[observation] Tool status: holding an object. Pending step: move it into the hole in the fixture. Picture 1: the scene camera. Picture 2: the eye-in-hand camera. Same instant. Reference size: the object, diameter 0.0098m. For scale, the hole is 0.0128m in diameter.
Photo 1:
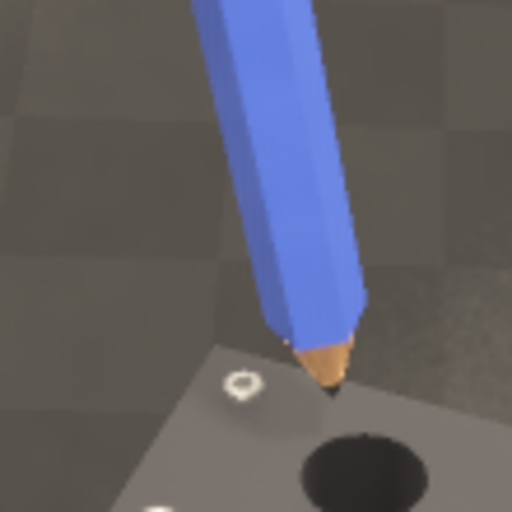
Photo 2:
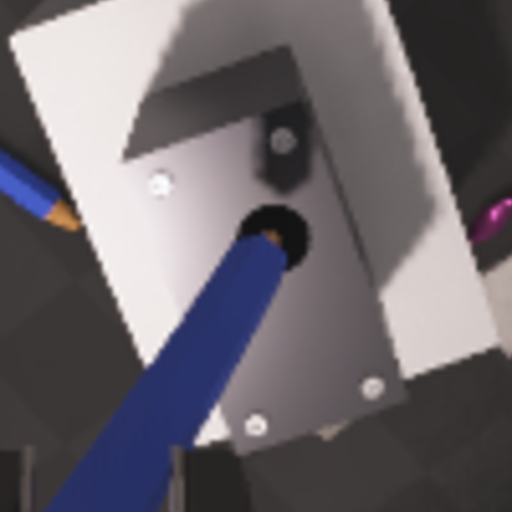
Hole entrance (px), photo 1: (364, 477)
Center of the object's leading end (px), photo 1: (333, 393)
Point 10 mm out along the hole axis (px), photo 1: (366, 404)
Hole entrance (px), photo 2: (273, 239)
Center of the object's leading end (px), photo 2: (274, 233)
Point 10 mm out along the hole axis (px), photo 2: (275, 260)
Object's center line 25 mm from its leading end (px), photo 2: (239, 292)
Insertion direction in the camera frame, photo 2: [0.11, -0.15, 0.98]
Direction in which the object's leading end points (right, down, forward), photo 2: [0.33, -0.16, 0.93]
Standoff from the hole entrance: 8.9 mm
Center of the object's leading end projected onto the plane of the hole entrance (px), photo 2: (272, 216)
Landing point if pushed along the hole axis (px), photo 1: (331, 458)

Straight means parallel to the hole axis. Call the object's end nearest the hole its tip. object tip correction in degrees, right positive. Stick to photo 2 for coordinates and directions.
-13

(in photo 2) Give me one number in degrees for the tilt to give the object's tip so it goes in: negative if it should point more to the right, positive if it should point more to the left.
+13°

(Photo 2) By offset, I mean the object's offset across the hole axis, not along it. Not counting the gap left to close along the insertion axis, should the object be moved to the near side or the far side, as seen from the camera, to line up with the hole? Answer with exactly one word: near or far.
far

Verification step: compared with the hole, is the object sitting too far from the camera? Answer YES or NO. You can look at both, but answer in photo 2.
NO
